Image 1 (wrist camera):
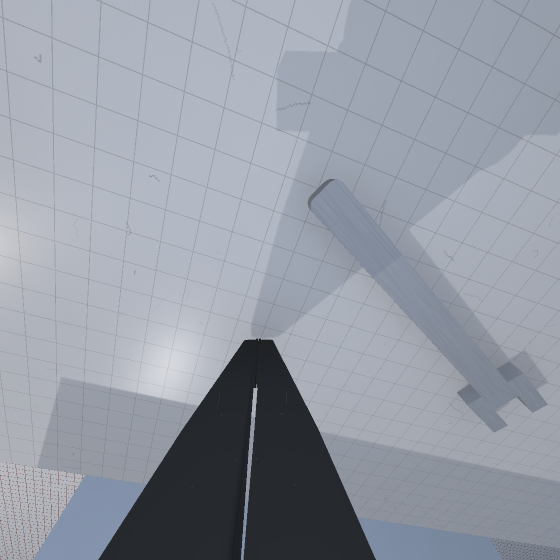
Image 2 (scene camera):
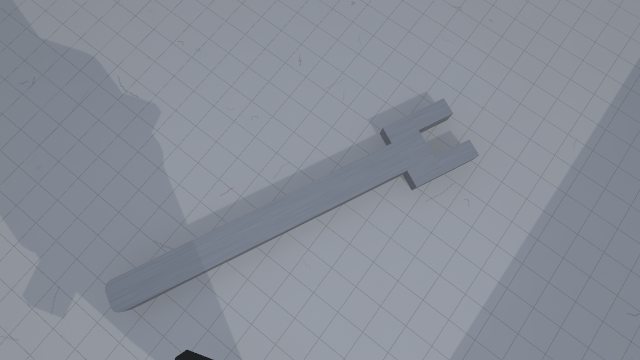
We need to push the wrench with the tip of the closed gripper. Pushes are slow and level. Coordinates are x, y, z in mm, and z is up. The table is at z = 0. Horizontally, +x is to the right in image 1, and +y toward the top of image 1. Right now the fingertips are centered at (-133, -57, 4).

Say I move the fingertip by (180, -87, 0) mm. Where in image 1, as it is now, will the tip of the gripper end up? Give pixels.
(526, 441)

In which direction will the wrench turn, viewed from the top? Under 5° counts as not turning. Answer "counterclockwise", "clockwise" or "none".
none
